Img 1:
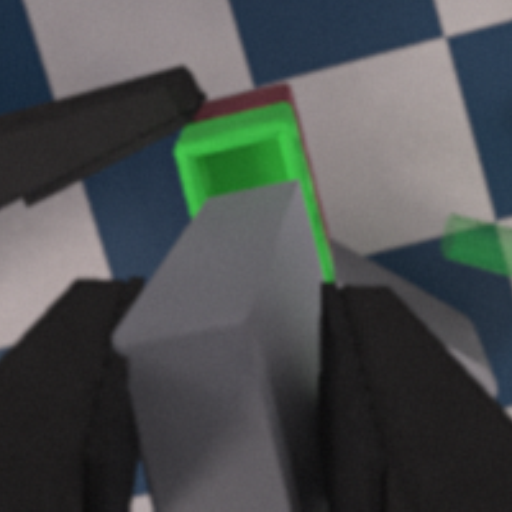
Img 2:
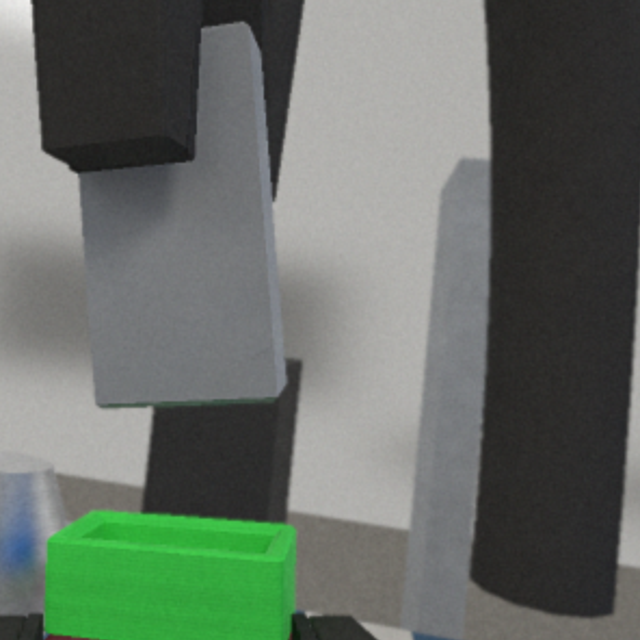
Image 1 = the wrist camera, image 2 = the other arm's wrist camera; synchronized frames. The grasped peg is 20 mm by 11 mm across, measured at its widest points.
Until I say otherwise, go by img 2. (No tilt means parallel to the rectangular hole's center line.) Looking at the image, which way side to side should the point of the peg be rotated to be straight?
Left
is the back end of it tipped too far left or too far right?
left
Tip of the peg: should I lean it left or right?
Left.
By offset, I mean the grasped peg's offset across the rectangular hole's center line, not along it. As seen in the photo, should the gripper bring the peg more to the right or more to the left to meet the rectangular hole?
It should bring it more to the left.
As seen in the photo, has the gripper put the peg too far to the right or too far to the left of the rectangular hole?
It has put it too far to the right.
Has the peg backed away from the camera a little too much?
Yes
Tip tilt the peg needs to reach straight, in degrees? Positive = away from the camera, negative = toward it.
-4°
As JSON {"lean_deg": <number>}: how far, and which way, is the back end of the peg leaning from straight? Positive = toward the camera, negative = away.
{"lean_deg": 4}
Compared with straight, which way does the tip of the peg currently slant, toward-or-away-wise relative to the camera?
Away from the camera
